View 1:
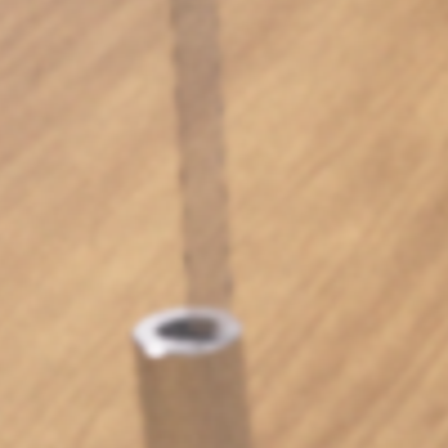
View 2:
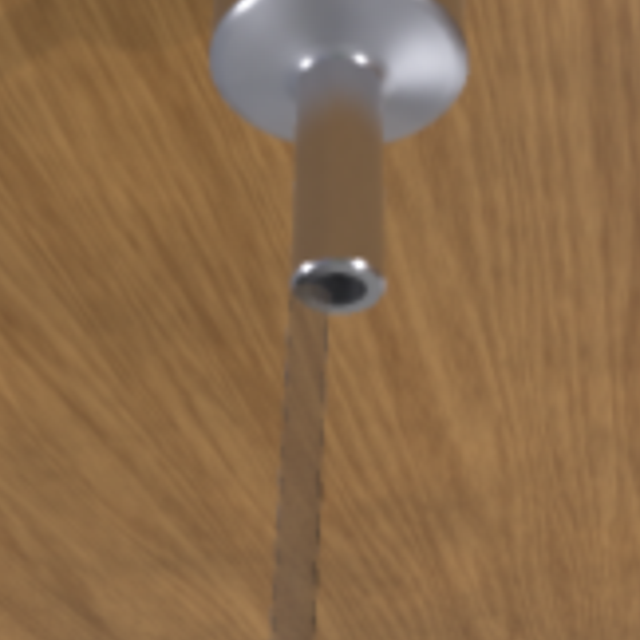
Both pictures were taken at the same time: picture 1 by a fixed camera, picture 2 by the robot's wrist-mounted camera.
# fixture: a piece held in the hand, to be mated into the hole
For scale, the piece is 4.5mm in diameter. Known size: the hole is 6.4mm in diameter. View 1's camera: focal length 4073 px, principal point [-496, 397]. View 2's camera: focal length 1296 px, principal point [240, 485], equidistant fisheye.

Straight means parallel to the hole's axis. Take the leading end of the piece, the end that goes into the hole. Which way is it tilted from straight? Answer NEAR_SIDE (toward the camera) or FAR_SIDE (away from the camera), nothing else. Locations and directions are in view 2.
NEAR_SIDE
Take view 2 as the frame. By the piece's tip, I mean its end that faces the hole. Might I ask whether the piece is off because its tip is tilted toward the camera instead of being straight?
Yes
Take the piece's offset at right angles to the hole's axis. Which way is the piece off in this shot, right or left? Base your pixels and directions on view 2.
It's off to the left.
